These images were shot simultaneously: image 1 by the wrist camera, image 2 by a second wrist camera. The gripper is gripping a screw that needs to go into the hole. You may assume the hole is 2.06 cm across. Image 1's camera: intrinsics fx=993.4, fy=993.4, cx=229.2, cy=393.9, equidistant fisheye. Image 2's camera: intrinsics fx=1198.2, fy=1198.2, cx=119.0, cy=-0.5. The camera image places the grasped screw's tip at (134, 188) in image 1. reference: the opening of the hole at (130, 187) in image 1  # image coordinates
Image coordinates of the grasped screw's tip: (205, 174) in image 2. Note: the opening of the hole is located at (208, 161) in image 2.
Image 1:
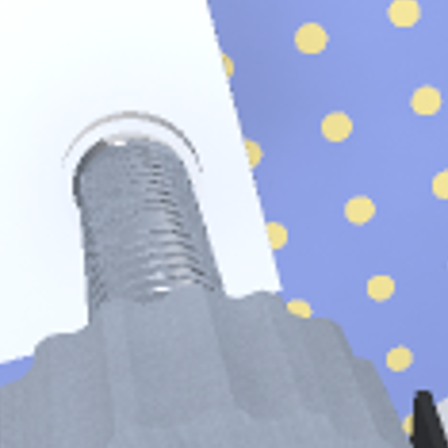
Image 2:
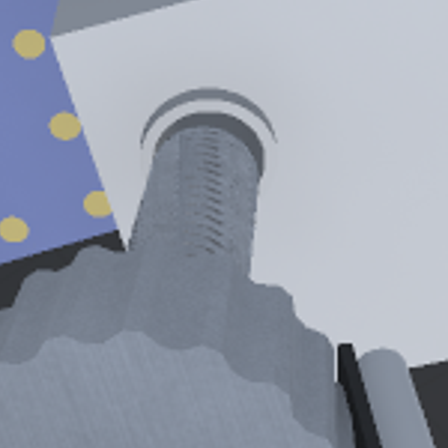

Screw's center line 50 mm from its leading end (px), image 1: (166, 355)
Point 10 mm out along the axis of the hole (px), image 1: (128, 207)
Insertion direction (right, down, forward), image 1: [-0.06, -0.53, 0.84]
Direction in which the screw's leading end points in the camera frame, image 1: [-0.17, -0.61, 0.77]
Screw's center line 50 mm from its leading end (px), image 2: (175, 322)
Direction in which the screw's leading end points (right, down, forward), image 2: [0.15, -0.28, 0.95]
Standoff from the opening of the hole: 0.0032 m
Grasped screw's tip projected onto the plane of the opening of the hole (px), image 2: (204, 165)
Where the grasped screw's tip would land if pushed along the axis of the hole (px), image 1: (134, 182)
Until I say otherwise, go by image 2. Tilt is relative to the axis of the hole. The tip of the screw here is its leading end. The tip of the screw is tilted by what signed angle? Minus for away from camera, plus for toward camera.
-6°
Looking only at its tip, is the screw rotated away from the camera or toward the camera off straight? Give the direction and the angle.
Away from the camera, 6°
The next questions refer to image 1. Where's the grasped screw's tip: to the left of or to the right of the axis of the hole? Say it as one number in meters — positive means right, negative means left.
+0.0006
